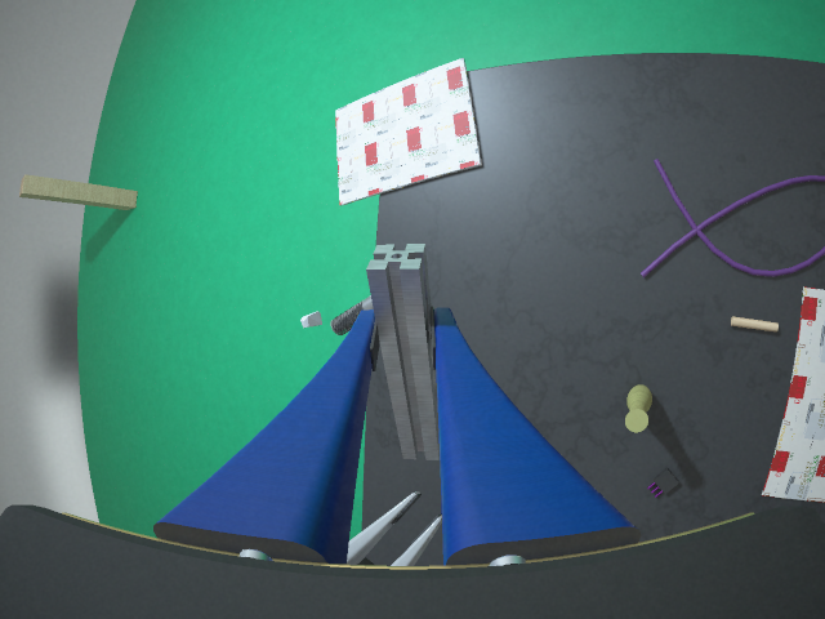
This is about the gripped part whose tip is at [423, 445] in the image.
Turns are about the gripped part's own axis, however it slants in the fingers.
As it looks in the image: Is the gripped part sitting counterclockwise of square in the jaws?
no
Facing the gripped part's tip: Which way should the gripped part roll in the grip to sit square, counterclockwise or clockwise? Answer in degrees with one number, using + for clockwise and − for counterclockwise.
7
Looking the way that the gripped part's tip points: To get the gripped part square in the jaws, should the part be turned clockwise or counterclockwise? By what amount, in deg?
counterclockwise, 7 degrees
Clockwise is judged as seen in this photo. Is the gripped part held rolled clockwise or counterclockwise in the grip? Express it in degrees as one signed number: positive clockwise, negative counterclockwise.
7
